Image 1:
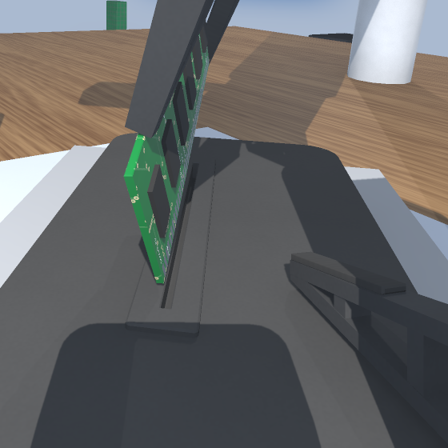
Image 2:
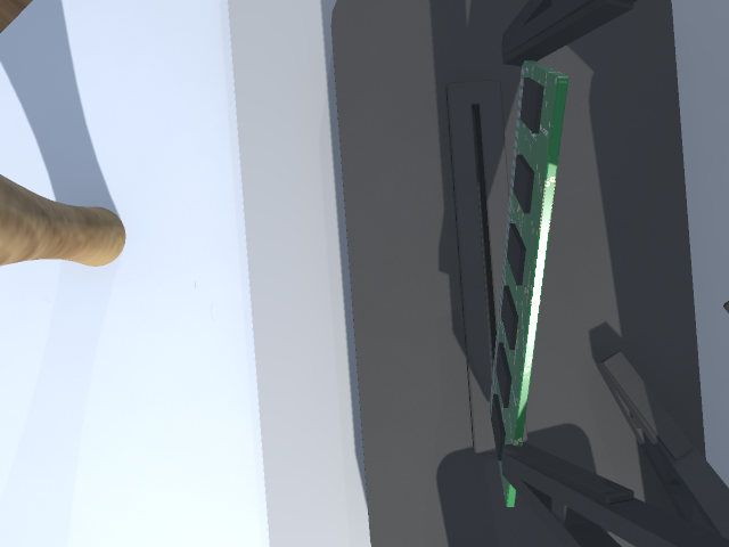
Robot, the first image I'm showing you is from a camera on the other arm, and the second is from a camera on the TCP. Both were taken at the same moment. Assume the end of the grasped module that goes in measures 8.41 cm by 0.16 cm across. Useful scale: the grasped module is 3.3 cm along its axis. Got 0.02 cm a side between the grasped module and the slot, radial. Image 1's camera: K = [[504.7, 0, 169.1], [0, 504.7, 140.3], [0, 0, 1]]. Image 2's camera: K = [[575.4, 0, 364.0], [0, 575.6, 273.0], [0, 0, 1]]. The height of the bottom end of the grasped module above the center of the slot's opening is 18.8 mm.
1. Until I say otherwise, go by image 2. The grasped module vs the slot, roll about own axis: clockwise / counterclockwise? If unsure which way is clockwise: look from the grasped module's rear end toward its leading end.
Clockwise
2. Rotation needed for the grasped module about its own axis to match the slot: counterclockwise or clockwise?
Counterclockwise
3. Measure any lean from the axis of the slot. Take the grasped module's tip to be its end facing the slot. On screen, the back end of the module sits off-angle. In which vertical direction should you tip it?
Up
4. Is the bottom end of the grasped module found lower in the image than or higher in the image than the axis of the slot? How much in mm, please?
Higher, 2.0 mm
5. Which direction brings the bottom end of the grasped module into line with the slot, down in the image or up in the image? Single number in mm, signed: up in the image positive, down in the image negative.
-2.0
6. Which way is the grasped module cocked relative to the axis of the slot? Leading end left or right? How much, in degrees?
Right, 7 degrees
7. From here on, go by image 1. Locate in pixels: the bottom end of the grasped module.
(188, 148)
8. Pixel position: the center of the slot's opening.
(184, 214)
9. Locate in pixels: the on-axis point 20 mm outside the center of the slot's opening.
(188, 146)
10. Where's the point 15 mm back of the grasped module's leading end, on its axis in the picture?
(181, 105)
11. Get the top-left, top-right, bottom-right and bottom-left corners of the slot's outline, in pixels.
(192, 163), (198, 164), (171, 303), (161, 302)
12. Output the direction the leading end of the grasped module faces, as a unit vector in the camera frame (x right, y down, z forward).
[0.16, 0.75, 0.65]
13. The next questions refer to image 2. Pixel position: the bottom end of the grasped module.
(507, 257)
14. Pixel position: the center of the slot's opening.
(487, 266)
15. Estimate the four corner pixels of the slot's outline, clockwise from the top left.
(472, 110), (479, 110), (503, 423), (496, 423)
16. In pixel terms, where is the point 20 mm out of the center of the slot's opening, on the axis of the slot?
(509, 265)
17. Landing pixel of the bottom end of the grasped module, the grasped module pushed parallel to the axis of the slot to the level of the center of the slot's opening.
(487, 259)
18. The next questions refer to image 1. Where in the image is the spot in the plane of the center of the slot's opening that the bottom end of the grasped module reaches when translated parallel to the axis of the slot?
(185, 211)
